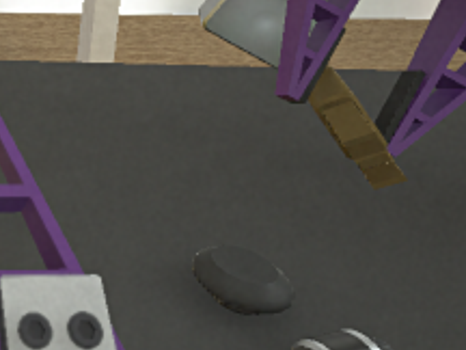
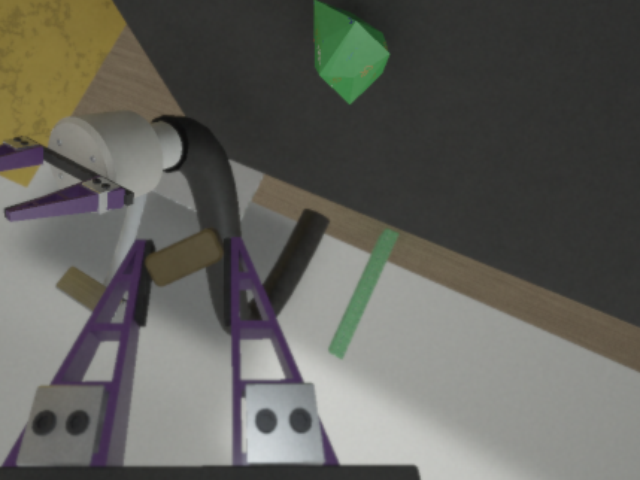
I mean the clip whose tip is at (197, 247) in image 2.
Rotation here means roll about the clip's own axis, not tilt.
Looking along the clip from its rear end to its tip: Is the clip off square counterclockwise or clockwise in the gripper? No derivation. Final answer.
counterclockwise
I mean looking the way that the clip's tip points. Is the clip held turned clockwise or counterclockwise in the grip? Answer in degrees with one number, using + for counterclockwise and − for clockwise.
24
